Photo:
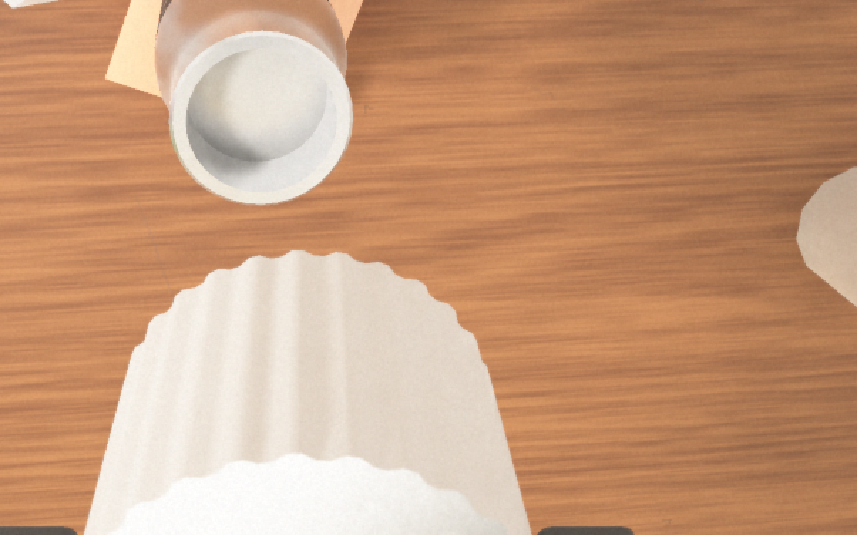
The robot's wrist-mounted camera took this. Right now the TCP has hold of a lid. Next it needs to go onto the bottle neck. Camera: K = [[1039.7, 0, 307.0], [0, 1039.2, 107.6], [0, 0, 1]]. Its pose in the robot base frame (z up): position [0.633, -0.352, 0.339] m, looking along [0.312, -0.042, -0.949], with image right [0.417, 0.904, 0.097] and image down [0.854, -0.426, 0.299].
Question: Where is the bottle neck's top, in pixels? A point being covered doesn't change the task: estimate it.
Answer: (261, 121)

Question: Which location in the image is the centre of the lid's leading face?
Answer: (307, 411)

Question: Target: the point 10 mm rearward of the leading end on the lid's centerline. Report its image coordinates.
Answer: (307, 473)

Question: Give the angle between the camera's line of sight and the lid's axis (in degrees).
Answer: 38 deg

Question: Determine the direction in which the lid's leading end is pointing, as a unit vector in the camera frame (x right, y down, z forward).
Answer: [0.00, -0.37, 0.93]

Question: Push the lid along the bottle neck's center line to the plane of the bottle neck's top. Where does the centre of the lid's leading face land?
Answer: (262, 145)

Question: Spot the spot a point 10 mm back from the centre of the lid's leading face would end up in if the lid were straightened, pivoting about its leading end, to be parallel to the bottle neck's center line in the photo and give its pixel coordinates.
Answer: (316, 467)

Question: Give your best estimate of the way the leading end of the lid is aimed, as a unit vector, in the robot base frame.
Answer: [-0.03, 0.12, -0.99]

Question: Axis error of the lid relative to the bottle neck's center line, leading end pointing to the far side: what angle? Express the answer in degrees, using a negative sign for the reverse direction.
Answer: -4

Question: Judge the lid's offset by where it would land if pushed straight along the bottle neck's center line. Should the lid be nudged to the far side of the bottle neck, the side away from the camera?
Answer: No

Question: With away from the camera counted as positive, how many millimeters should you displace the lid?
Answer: -4.8 mm

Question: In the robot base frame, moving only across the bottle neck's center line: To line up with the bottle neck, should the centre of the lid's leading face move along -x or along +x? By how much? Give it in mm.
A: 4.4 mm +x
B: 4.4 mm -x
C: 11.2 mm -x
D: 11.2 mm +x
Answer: B

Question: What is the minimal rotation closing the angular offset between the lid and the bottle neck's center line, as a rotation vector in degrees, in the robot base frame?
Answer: [-7, -2, 0]
